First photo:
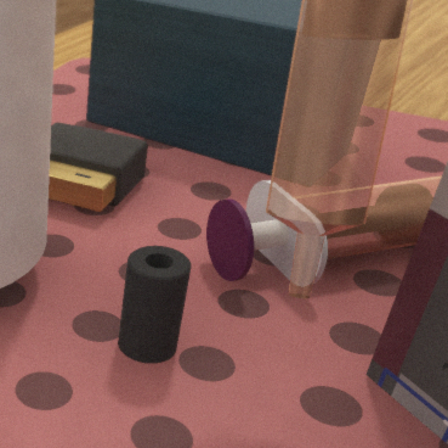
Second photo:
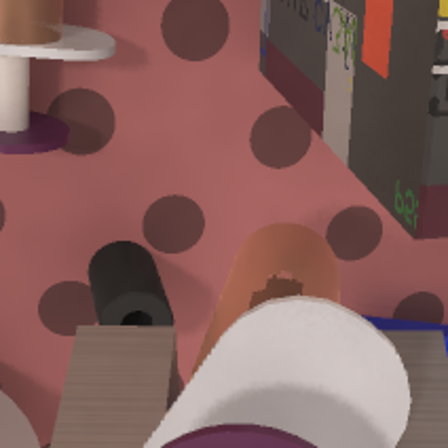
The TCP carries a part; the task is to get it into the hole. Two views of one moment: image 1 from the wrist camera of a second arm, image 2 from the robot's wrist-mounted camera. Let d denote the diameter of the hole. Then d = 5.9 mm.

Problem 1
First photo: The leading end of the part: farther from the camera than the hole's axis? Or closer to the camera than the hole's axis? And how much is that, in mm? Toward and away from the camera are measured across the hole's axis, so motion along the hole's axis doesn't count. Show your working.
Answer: The first photo: leading end at [299, 295], hole at [159, 260]
The second photo: leading end at [288, 253], hole at [137, 325]
Let g be the gap along the axis, d the offset away from the first photo's camera, and s the offset to the right in the first photo
s ≈ 27.0 mm
In the first photo it looks -3.2 mm out along the axis: 0.85 g + 0.52 d - 0.05 s = -3.2
In the second photo it looks -5.1 mm out along the axis: 0.49 g - 0.68 d - 0.54 s = -5.1
Solving: g = 4.4 mm, d = -10.8 mm
Answer: 10.8 mm closer
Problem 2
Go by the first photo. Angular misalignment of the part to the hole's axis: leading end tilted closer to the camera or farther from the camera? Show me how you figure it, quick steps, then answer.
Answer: If it were straight, the part would be seen about 58° from end-on
It's seen about 78° from end-on
Its back end leans 78 - 58 = 20° farther from the camera, so its leading end points closer to the camera
Answer: closer
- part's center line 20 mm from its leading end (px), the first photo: [320, 185]
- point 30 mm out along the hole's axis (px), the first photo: [179, 121]
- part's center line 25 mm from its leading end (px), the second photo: [282, 293]
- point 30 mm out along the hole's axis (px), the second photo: [163, 420]
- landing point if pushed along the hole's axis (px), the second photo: [282, 243]
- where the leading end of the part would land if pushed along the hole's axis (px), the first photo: [293, 315]
